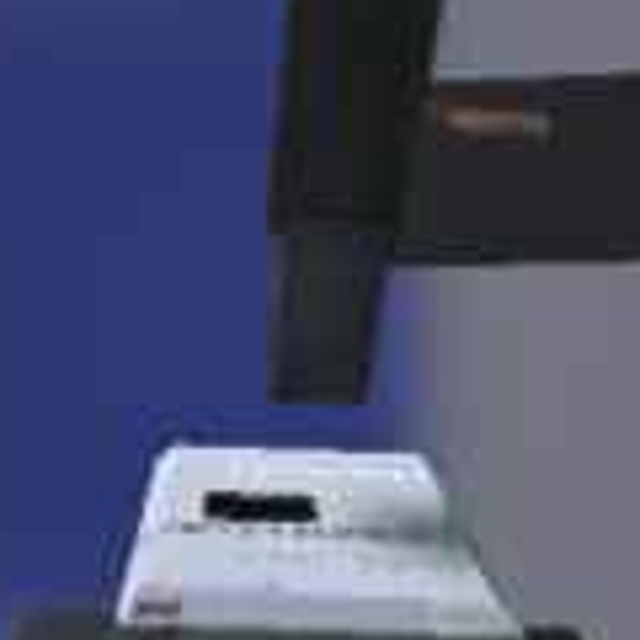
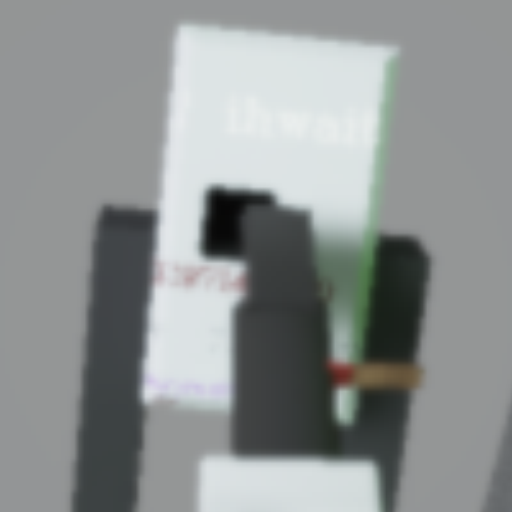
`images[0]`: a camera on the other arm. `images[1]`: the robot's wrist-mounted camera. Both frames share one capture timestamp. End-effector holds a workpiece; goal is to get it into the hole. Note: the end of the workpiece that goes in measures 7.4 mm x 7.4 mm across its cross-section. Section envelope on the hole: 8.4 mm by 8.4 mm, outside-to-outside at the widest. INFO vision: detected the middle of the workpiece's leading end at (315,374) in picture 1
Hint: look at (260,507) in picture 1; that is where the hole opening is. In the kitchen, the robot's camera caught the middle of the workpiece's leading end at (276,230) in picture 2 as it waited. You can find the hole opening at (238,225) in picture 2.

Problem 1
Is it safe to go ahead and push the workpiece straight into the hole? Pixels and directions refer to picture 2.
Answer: Not yet. Tilt the workpiece's tail end 30° toward the top of the picture, pivoting on its tip. Roll it 3° clockwise, as seen from its tail end. Move the workpiece 0.4 cm to the left and 0.1 cm toward the bottom of the picture. Then push it straight in.
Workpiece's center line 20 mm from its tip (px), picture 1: (344,154)
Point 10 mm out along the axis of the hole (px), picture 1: (265,381)
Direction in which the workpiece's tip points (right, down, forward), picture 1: [-0.08, 0.79, 0.60]
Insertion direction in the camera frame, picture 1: [-0.04, 0.99, 0.13]
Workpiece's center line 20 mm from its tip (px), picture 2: (281,351)
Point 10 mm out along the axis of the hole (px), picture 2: (240,237)
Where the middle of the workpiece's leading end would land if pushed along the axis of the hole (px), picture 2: (272,219)
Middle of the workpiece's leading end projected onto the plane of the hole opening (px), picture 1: (309,504)
